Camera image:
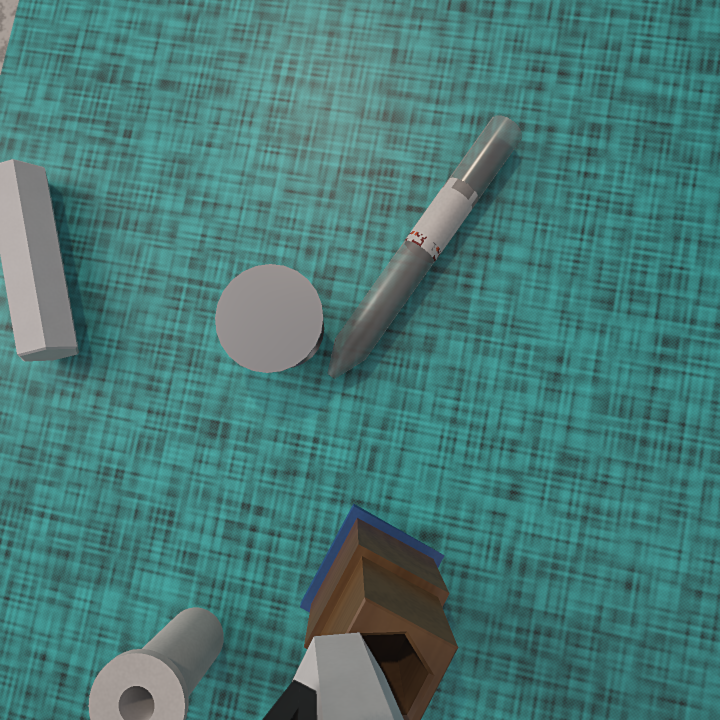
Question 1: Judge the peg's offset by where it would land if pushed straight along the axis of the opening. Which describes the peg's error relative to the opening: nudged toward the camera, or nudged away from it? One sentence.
It's nudged toward the camera.
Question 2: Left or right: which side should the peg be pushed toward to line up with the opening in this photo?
right
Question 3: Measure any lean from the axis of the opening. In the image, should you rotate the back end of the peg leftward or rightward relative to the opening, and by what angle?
Leftward, 6.4°
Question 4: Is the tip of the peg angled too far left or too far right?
Too far left
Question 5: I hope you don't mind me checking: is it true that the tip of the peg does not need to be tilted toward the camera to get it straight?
No
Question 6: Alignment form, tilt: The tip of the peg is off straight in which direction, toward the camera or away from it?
The tip is off straight by 10.2° away from the camera.
